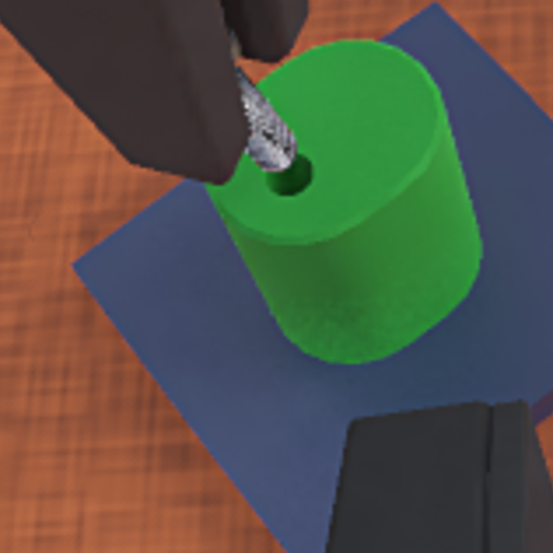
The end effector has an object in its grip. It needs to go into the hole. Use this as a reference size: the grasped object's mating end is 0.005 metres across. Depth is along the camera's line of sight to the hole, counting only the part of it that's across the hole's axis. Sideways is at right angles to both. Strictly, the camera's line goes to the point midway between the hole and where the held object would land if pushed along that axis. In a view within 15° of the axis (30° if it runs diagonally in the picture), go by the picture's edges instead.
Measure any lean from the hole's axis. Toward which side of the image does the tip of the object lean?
Right
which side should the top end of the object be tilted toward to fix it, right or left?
right
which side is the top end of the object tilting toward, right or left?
left
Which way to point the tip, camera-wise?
Toward the camera.
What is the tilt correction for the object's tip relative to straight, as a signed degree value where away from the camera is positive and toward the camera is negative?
-8°
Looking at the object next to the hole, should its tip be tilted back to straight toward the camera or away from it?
Its tip should be tilted back toward the camera.
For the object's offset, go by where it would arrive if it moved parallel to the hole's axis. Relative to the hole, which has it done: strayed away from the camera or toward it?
away
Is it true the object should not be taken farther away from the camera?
Yes
